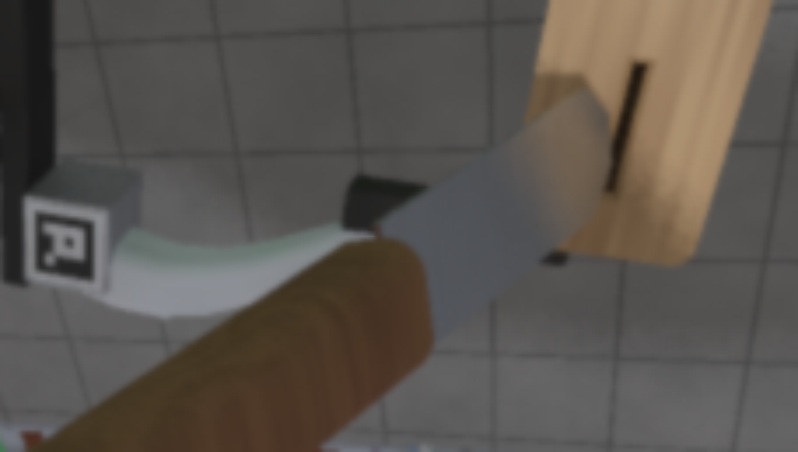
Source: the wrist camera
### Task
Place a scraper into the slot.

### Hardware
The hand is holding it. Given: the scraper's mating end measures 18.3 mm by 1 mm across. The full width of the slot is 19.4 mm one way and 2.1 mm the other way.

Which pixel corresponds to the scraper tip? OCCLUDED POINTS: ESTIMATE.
(608, 138)
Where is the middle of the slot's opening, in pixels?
(622, 131)
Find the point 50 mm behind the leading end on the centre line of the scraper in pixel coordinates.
(455, 250)
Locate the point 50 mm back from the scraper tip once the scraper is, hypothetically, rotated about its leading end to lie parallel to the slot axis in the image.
(589, 284)
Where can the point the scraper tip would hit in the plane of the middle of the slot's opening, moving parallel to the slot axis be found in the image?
(608, 135)
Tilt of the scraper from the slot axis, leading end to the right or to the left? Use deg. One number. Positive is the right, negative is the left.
19
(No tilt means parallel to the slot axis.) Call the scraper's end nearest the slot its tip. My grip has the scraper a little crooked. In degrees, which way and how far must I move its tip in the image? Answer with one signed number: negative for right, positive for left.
19°
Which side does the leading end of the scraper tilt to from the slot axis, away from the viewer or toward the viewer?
away
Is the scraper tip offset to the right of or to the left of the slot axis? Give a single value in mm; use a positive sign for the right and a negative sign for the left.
-2
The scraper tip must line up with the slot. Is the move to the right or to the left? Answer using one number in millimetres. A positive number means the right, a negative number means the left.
2
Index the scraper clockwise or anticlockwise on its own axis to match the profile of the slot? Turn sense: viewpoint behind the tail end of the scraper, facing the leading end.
clockwise
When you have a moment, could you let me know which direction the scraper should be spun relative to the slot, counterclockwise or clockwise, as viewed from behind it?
Clockwise
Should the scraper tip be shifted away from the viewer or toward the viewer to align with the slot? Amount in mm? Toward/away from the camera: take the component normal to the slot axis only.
toward, 1 mm
